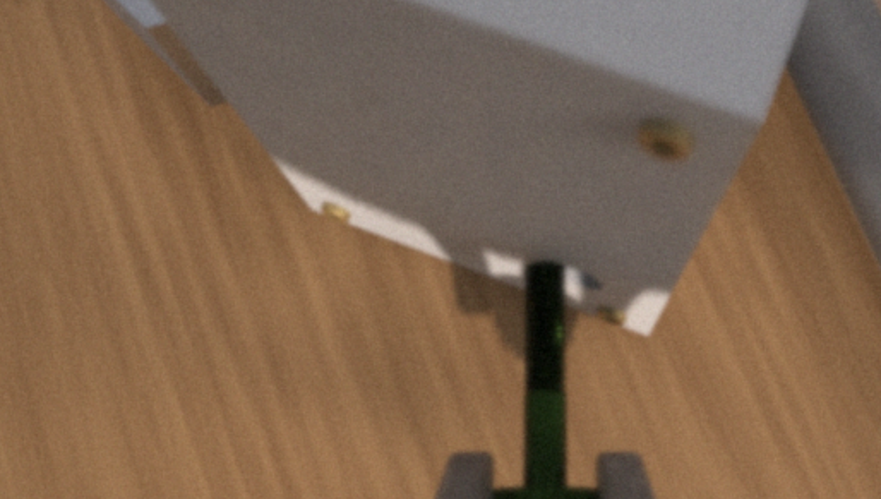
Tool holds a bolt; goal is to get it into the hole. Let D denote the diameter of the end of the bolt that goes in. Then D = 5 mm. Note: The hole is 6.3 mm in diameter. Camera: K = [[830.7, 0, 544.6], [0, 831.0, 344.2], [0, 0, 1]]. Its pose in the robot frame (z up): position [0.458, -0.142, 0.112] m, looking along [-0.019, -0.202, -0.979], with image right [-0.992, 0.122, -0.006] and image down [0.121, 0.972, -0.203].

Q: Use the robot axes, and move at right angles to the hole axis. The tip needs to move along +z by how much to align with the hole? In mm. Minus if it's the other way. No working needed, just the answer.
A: -3.0

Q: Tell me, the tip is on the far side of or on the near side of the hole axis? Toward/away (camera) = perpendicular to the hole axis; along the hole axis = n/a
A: Near side

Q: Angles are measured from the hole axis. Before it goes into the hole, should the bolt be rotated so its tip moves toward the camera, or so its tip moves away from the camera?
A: It should be rotated so its tip moves toward the camera.

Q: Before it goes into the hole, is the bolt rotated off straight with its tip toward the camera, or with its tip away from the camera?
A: It's rotated with its tip away from the camera.

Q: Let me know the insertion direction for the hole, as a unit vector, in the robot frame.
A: [-0.47, -0.88, 0.00]

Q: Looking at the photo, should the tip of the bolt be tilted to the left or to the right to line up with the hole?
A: To the right.

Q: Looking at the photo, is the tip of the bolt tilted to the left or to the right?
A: To the left.

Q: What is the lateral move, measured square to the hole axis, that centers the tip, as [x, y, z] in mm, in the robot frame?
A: [-3.4, 1.8, -3.0]

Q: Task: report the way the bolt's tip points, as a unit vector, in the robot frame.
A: [-0.12, -0.99, -0.03]
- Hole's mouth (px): [578, 278]
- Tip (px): [545, 267]
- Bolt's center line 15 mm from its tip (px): [545, 394]
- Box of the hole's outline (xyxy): [554, 266, 603, 290]
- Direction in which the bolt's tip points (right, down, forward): [0.00, -0.97, 0.24]

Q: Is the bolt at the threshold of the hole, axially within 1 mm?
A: Yes
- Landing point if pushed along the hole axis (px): [548, 259]
